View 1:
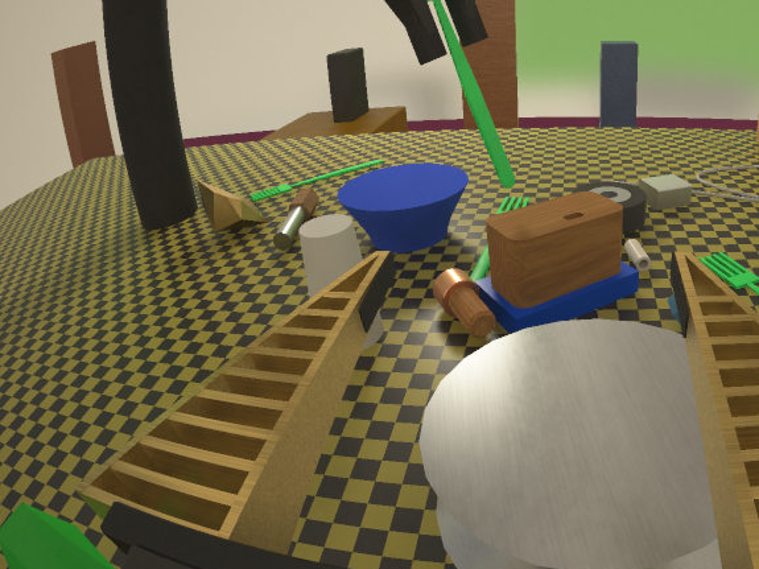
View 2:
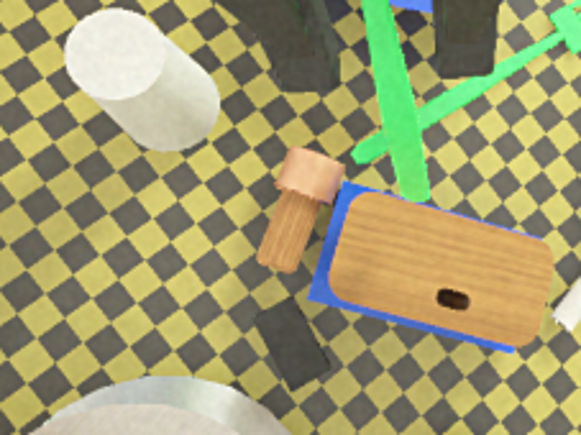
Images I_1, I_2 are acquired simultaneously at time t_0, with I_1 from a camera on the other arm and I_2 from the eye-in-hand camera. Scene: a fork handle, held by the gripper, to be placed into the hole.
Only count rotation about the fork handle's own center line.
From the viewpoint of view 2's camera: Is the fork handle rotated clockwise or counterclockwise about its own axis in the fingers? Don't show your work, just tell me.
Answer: clockwise

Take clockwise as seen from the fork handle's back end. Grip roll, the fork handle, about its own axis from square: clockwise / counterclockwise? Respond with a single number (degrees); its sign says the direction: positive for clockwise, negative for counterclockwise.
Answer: 13
